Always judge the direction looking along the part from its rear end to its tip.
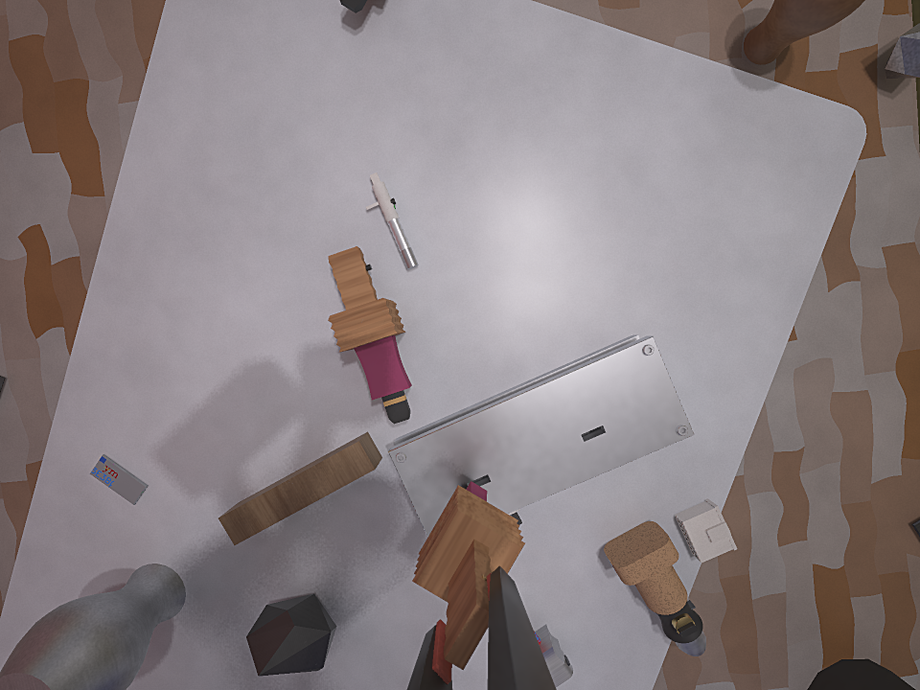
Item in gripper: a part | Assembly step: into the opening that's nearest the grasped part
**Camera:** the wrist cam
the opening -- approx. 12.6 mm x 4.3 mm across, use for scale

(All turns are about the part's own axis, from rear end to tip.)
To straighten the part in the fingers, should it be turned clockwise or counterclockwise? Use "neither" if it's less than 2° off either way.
clockwise
